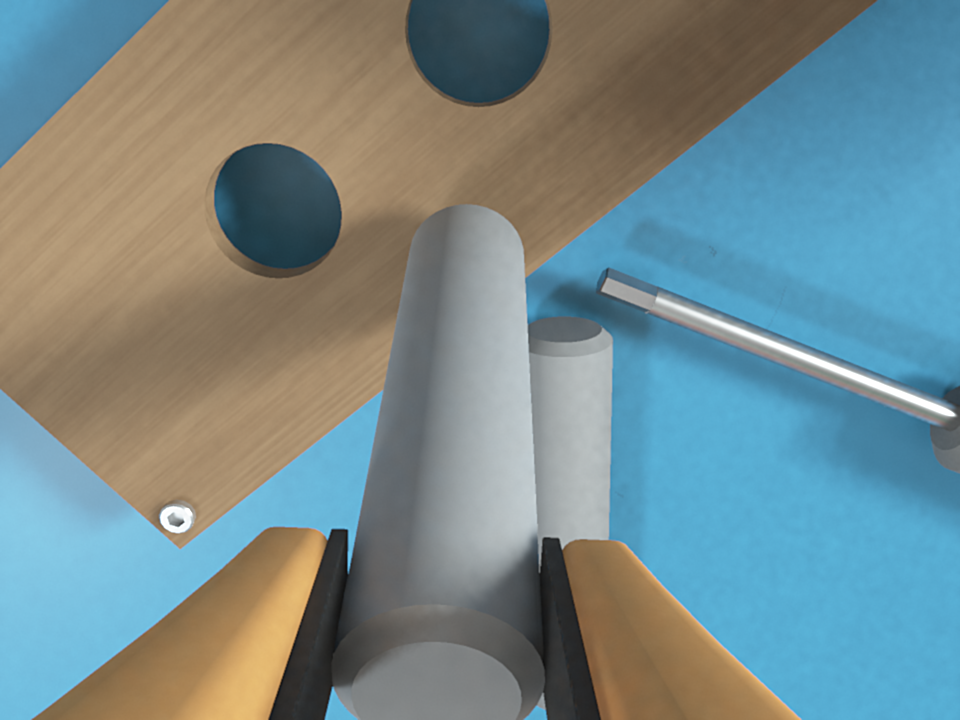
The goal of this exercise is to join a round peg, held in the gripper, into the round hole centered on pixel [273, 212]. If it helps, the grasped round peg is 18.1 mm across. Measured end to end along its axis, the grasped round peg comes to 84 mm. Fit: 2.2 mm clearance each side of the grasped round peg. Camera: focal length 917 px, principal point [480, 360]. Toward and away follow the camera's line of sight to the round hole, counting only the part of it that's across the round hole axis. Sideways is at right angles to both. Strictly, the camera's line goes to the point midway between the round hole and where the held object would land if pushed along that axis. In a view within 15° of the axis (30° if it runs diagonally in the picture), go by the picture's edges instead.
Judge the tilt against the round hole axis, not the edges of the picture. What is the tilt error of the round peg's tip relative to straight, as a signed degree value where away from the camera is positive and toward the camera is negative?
-10°

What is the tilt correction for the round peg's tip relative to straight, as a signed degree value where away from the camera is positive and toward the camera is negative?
+10°

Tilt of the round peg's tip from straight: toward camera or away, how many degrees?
Toward, 10°

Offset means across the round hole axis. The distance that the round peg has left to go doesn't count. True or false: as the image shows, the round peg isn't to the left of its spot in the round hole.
True

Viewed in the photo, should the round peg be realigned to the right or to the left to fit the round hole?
Left

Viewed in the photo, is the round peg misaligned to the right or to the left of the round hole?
Right
